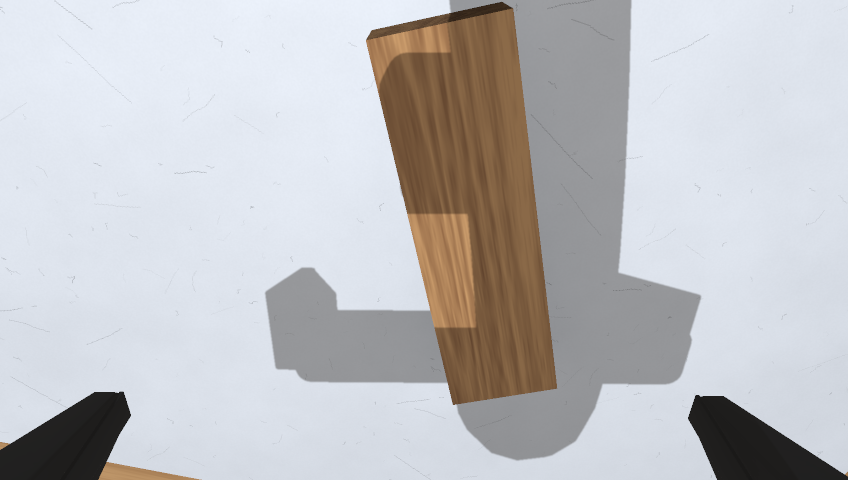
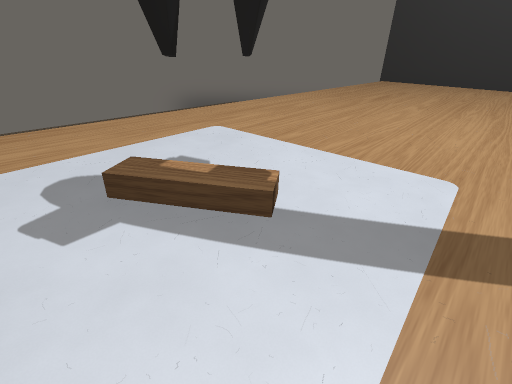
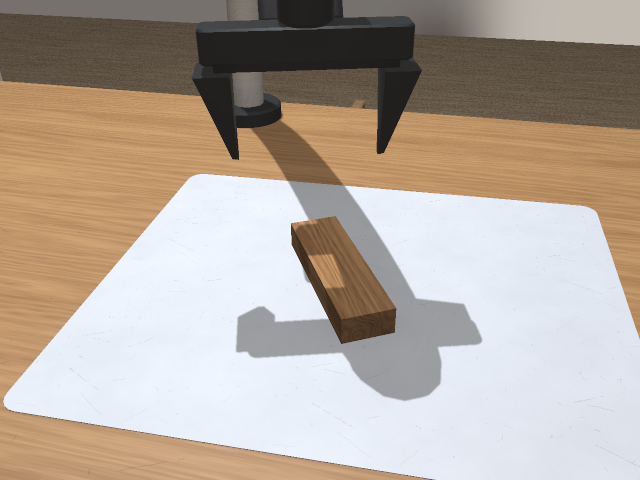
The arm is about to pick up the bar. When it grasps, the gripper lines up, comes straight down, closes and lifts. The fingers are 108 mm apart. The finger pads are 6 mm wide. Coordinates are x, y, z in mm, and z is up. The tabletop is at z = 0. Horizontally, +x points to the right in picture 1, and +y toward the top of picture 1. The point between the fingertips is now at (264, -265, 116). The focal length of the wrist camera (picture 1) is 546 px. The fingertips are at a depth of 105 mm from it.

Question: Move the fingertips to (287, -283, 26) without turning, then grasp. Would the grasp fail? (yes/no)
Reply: yes

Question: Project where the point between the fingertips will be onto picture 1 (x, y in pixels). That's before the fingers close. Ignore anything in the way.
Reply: (479, 257)

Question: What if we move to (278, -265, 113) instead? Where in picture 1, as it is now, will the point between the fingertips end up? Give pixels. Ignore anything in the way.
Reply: (483, 393)

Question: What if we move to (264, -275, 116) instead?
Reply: (412, 442)

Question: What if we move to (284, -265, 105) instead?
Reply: (507, 366)

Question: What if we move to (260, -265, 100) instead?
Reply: (394, 351)

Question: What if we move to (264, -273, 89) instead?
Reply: (413, 350)

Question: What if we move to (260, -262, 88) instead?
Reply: (399, 309)

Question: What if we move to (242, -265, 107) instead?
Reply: (304, 375)
